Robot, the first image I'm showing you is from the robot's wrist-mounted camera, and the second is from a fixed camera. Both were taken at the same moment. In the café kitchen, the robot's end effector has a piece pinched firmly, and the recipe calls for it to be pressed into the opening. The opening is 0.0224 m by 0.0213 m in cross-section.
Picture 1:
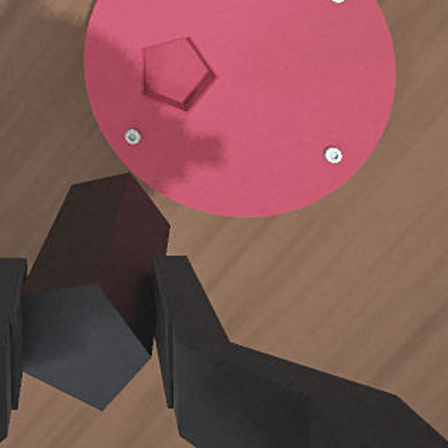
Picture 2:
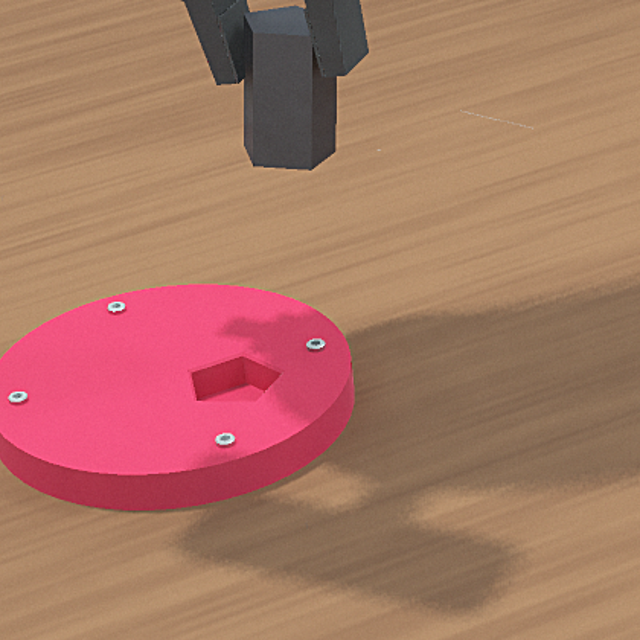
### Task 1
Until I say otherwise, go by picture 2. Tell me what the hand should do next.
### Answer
Swing the piece's back end 6° left and 4° to the near side, pivoting on its leading end. Twist it 2° clockwise, as seen from its back end. Shift the piece 19.1 mm left and 10.3 mm to the near side. Then guide it straight in.
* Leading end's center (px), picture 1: [115, 218]
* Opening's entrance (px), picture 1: [175, 74]
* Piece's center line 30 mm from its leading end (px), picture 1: [80, 334]
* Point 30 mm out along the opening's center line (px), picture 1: [173, 103]
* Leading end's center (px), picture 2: [287, 153]
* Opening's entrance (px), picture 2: [233, 378]
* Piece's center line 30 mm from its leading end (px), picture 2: [288, 28]
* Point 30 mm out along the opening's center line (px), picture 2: [218, 268]
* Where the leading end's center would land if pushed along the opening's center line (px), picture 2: [309, 348]
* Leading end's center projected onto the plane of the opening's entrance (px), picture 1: [137, 133]

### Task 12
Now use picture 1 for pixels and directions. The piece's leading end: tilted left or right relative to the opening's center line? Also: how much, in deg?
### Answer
Right, 2°

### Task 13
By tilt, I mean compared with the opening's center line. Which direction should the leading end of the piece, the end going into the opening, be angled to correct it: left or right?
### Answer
left
